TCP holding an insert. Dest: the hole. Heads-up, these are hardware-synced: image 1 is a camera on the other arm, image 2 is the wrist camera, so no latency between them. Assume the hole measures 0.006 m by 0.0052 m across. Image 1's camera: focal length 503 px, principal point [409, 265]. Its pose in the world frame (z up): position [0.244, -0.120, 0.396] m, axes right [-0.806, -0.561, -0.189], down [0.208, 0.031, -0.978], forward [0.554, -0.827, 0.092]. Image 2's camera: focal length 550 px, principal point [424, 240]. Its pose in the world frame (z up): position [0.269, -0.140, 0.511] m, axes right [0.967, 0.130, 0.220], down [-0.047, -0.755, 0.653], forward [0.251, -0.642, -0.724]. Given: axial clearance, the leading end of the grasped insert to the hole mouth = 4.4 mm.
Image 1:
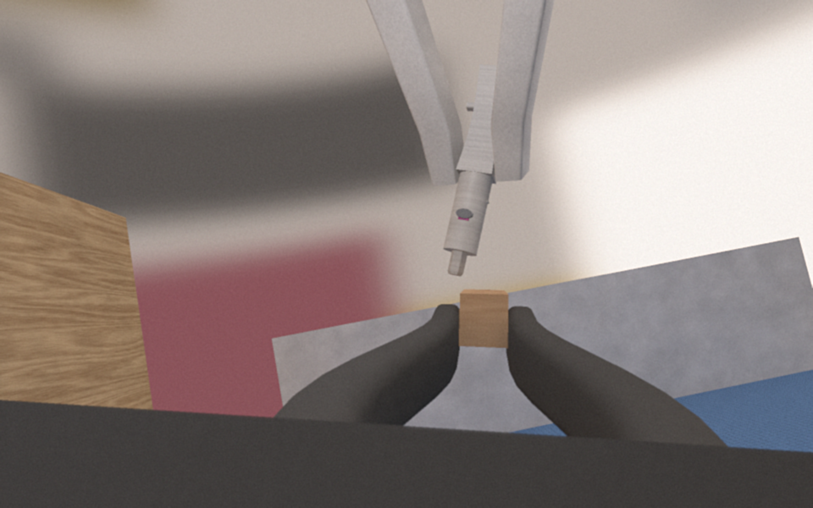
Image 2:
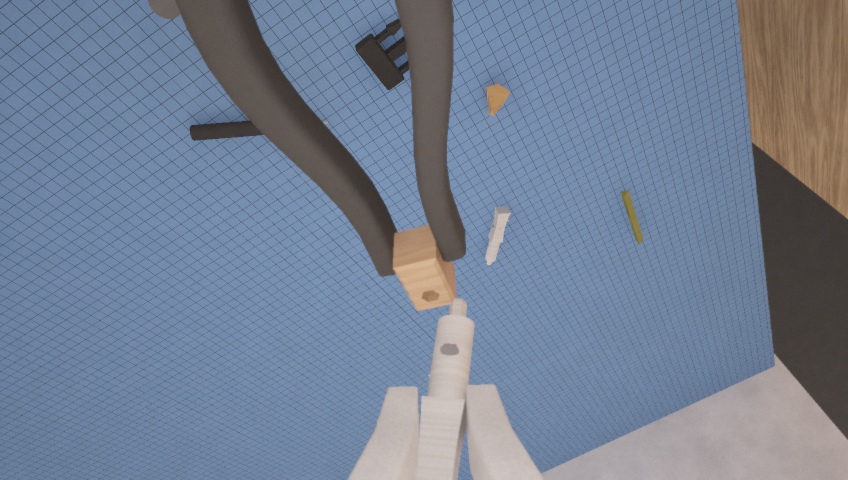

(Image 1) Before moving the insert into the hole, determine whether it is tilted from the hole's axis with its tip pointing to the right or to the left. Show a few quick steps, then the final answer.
Tip at [454, 274]
50 mm back along its center line: [487, 123]
If it were straight, that would be at [458, 117]
The difference has a component of 29.9 px to the right
At about 3.16 px/mm, that's 29.9 / 3.16 = 9.5 mm
Its rear end leans asin(9.5 / 50) = 11° that way, so its tip points to the left
So: Left
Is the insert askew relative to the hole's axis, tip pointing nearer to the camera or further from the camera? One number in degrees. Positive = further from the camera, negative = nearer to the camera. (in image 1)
-4
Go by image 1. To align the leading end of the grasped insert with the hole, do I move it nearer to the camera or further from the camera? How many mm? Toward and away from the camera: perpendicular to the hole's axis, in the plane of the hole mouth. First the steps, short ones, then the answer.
Image 1: tip at [454, 274], hole at [483, 289]
Image 2: tip at [459, 301], hole at [430, 296]
Let g be the gap along the axis, d the offset away from image 1's camera, and s the offset to the right in image 1
s ≈ -8.9 mm
In image 1 it looks 4.4 mm out along the axis: 1.0 g = 4.4
In image 2 it looks 1.8 mm out along the axis: 0.77 g + 0.6 d + 0.2 s = 1.8
Solving: g = 4.4 mm, d = 0.3 mm
So: 0.3 mm nearer
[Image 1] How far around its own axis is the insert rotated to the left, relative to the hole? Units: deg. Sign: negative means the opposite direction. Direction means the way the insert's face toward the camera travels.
10
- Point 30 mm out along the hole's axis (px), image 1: [485, 193]
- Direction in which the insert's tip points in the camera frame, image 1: [-0.22, 0.97, -0.09]
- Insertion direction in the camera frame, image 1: [-0.03, 1.00, -0.04]
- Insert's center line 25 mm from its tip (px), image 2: [449, 379]
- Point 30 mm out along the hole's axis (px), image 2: [431, 382]
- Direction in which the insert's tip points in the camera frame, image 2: [0.15, -0.79, 0.60]
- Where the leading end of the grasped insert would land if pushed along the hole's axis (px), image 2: [458, 290]
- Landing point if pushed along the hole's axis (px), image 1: [454, 288]
